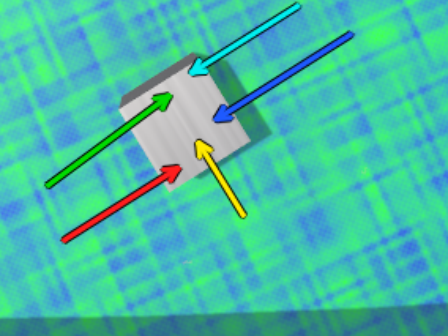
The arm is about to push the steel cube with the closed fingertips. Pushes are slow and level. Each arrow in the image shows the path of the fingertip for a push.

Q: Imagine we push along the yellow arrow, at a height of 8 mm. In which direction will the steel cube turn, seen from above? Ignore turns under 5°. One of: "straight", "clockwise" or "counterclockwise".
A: straight
